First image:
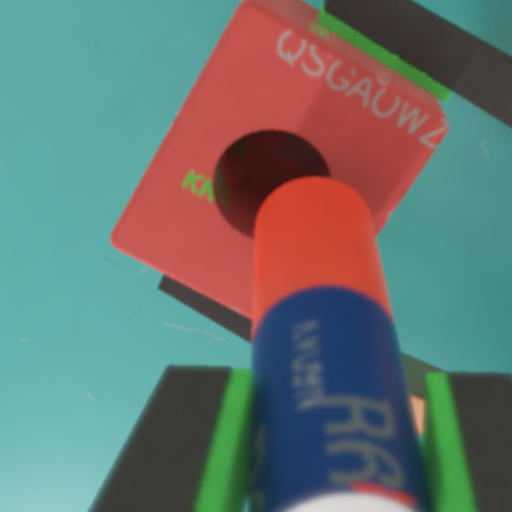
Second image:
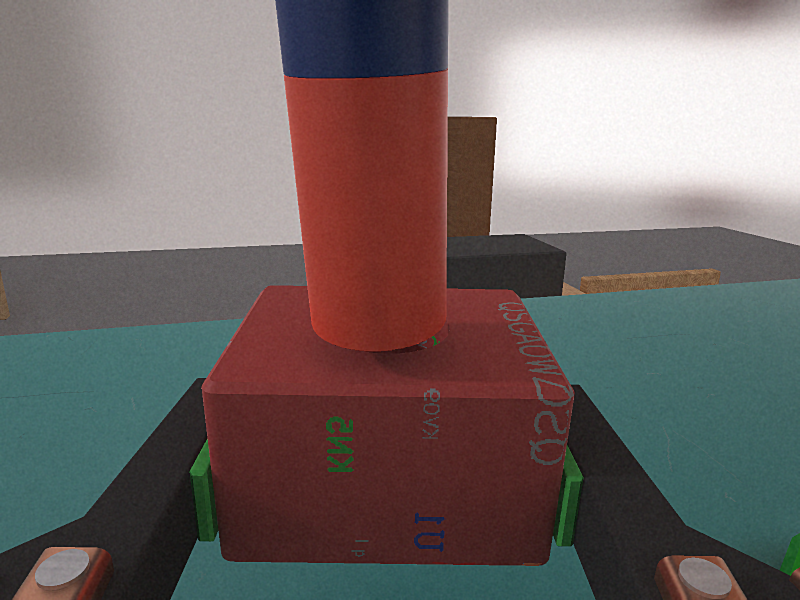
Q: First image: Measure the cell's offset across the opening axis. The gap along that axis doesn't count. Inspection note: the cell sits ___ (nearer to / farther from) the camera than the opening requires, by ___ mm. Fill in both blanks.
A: Farther from, 4.7 mm
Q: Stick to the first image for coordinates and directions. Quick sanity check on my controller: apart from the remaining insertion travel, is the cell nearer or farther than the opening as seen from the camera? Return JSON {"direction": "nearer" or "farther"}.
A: {"direction": "farther"}
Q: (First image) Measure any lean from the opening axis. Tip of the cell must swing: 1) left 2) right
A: 2
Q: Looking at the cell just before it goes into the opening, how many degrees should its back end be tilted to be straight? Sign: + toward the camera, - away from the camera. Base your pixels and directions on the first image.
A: +5°
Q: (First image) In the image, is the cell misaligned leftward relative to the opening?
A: No
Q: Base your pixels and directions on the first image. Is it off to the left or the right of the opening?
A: right
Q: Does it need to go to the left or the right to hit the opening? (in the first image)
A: left
